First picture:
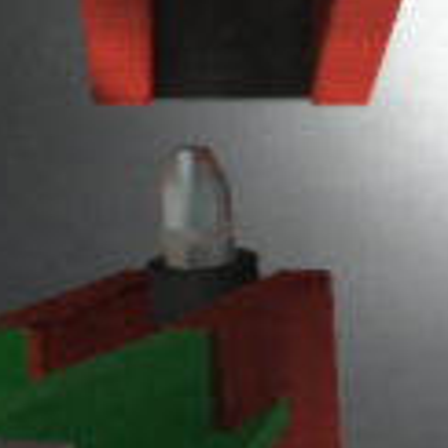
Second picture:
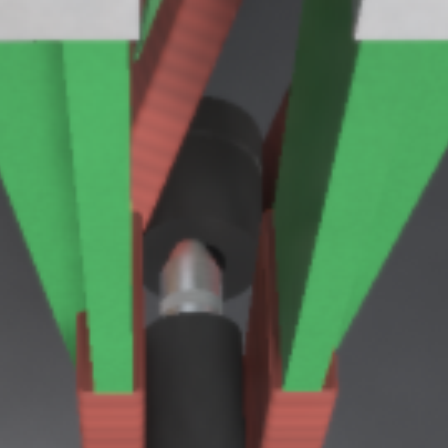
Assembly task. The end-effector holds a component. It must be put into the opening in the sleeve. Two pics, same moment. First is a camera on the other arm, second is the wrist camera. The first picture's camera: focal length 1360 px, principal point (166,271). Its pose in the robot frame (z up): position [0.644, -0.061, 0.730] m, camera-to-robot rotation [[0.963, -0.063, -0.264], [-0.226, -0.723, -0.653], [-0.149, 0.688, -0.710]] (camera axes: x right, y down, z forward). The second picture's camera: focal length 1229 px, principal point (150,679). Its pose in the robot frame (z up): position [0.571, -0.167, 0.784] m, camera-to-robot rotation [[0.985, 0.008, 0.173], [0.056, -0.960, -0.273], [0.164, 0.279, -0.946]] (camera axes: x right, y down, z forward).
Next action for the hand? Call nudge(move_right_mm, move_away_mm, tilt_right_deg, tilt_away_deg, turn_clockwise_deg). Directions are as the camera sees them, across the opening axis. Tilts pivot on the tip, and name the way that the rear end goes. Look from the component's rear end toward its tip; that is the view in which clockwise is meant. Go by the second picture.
nudge(1.0, 9.8, -3, -8, 0)
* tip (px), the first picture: (189,147)
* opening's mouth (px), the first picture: (230,99)
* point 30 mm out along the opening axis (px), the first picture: (228,337)
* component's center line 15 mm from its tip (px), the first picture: (202,270)
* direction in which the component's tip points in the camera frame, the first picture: [-0.10, -0.97, -0.22]
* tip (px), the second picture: (190,248)
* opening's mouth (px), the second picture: (196,263)
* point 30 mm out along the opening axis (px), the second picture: (191,435)
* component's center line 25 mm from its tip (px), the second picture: (193,413)
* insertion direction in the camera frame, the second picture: [0.04, -0.93, 0.37]
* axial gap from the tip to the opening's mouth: 5.8 mm
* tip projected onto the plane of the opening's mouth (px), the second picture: (191,215)
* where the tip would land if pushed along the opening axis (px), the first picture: (190,98)
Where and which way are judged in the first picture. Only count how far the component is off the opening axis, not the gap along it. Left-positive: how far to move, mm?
-4.8 mm
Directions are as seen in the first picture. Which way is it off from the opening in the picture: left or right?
Left
